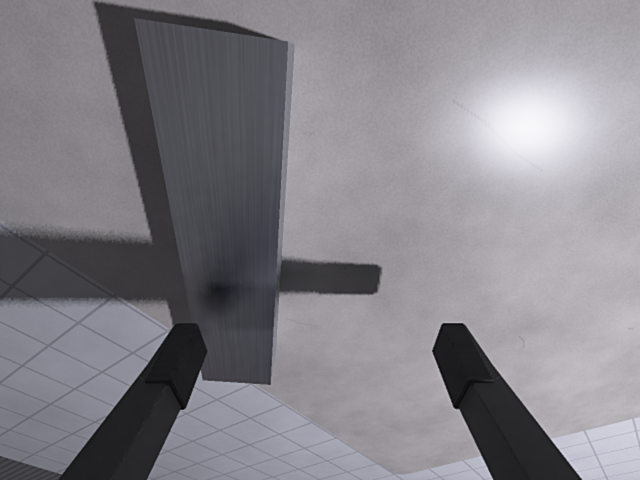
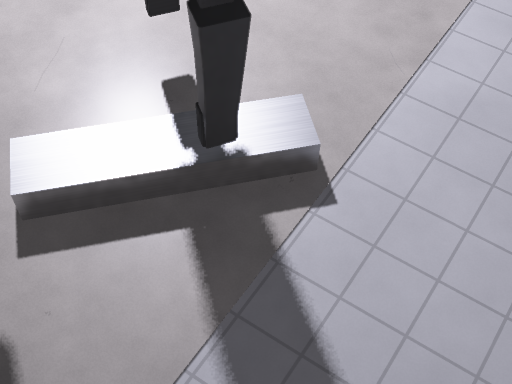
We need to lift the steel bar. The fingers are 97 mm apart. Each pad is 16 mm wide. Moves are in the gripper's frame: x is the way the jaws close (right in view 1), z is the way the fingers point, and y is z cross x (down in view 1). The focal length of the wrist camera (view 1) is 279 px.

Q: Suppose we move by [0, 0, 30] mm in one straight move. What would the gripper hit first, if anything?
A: The steel bar

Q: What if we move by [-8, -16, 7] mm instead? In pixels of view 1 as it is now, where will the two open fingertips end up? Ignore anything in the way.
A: [180, 297] and [418, 296]

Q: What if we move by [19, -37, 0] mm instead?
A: [235, 268] and [516, 268]

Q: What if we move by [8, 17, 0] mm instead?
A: [229, 362] and [444, 361]

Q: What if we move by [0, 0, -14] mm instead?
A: [190, 369] and [448, 368]

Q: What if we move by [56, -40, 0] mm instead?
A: [343, 262] and [628, 261]
